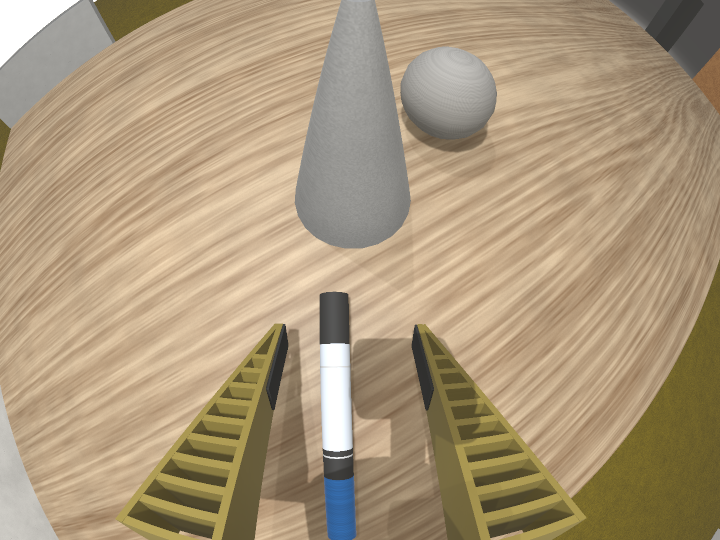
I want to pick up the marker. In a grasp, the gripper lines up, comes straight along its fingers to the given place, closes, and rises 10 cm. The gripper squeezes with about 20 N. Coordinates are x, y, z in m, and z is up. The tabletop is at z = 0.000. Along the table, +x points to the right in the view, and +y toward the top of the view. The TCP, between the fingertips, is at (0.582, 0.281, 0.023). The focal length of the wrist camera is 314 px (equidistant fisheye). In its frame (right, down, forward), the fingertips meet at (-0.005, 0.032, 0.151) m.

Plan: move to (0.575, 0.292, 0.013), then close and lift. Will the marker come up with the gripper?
Yes
